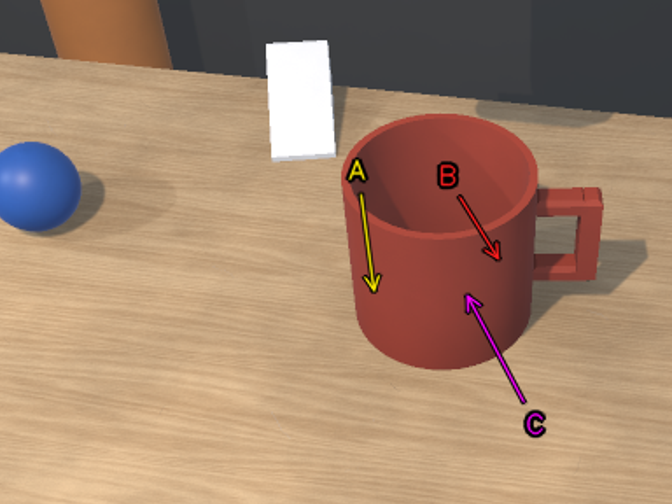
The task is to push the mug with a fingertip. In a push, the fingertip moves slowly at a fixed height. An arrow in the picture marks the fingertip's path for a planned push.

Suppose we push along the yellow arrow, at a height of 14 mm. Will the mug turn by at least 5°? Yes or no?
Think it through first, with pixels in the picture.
The push goes from (361, 194) to (373, 290).
In the picture, it goes mostly down.
The center of mass is at (455, 252). Projected to the push's height, it's at (456, 281).
The push's line passes left of the center of mass.
Pushing down, left of the center of mass, turns it counterclockwise.
Answer: Yes
